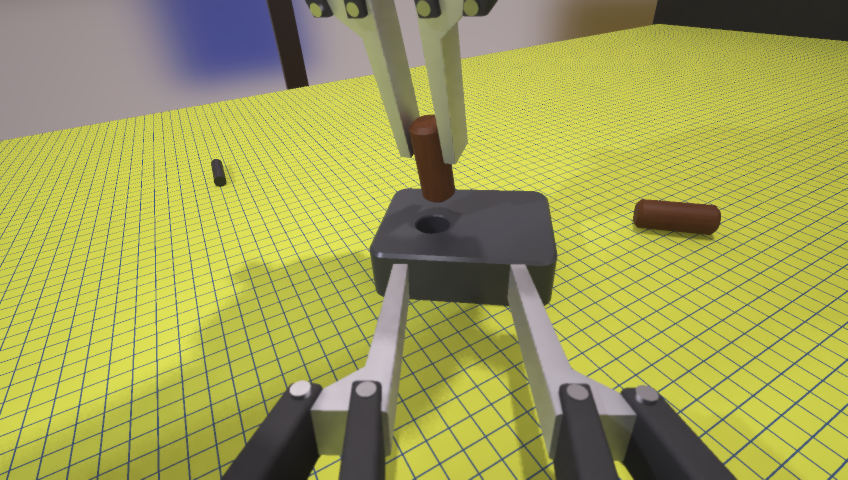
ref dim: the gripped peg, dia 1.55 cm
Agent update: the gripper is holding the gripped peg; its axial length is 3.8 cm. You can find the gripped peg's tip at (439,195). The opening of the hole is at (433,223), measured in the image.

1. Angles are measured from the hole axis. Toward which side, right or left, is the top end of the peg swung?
left

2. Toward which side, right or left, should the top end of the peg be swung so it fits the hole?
right

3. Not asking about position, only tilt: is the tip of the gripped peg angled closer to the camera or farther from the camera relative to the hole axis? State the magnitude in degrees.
farther, 8°

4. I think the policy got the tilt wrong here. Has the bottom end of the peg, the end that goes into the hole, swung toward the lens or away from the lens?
away

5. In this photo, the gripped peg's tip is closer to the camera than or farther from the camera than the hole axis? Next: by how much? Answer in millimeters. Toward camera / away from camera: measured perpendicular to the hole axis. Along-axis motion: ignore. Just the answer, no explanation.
farther, 8 mm

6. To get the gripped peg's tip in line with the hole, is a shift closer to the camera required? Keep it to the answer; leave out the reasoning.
yes

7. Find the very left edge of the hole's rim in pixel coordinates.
(416,224)

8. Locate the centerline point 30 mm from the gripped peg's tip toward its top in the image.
(429,137)

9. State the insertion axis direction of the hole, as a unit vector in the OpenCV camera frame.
[0.06, 0.83, 0.56]

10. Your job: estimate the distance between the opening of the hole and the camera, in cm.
19.6 cm

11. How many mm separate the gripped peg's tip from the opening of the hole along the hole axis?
11 mm

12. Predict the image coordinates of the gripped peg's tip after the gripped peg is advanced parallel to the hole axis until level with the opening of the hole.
(440,214)

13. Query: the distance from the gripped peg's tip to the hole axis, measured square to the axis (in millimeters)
9 mm
